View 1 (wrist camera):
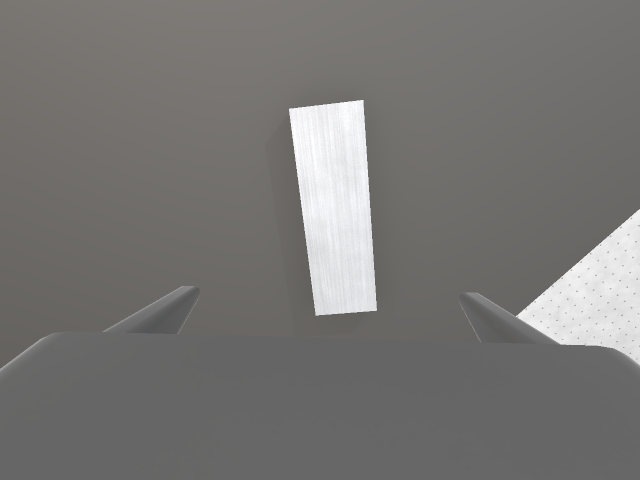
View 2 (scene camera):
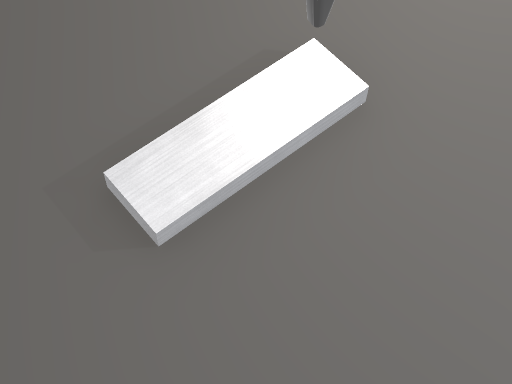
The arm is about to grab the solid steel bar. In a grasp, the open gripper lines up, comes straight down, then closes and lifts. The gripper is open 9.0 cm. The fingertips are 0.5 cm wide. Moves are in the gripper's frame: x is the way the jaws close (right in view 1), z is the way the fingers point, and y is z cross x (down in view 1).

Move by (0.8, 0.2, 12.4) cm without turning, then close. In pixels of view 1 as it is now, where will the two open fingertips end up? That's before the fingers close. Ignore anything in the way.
(275, 211) and (406, 214)

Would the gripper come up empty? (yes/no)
no
